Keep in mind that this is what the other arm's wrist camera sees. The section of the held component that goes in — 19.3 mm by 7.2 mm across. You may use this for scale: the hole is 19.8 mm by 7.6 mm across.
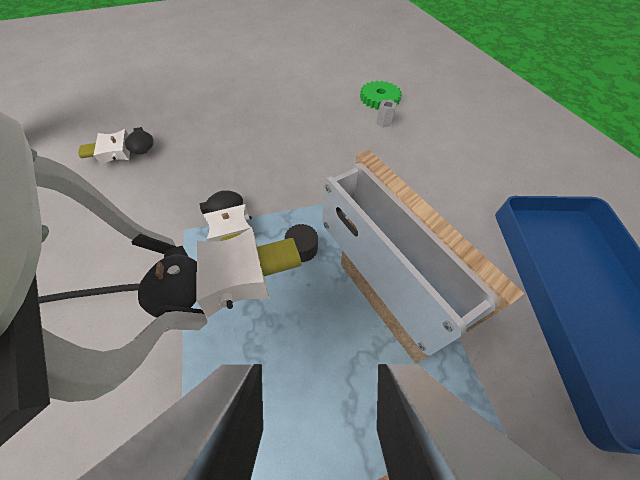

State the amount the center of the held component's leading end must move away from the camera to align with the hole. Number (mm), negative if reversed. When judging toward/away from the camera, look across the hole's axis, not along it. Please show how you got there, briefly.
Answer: Tip at (297, 251), hole at (346, 221)
Gap along the axis ≈ 30.7 mm
Pushed straight in, it lands at (344, 226)
Its miss has a component of 4.2 px away from the camera
Scale that way ≈ 0.72 px/mm
Offset = 4.2 / 0.72 = 5.8 mm
Answer: -5.8
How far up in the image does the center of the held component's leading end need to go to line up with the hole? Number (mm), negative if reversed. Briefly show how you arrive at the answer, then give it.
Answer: Tip at (297, 251), hole at (346, 221)
Gap along the axis ≈ 30.7 mm
Pushed straight in, it lands at (344, 226)
Its miss has a component of 3.3 px down in the image
Scale that way ≈ 1.81 px/mm
Offset = 3.3 / 1.81 = 1.8 mm
Answer: 1.8
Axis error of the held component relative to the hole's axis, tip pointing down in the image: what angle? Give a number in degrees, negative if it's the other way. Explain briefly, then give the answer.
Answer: Tip at (297, 251)
50 mm back along its center line: (200, 277)
If it were straight, that would be at (206, 298)
The difference has a component of 22.1 px up in the image
At about 2.05 px/mm, that's 22.1 / 2.05 = 10.8 mm
Its back end leans asin(10.8 / 50) = 12° that way, so its tip points down in the image
Answer: 12
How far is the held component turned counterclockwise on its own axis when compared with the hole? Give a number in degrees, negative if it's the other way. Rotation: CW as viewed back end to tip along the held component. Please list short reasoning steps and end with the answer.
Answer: Across its tip, its midline runs from (293, 240) to (301, 263)
Matched to the hole, that would run from (292, 237) to (301, 265)
So it's rolled about 14° counterclockwise
Answer: 14
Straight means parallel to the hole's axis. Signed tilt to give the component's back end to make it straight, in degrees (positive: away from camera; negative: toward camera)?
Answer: -7°
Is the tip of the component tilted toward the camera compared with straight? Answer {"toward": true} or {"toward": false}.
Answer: {"toward": true}
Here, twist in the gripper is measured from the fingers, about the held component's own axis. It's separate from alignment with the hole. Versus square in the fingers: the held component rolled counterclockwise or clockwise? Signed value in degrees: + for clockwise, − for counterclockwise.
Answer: -14
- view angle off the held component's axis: 85 degrees
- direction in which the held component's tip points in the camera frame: [0.95, -0.25, 0.17]
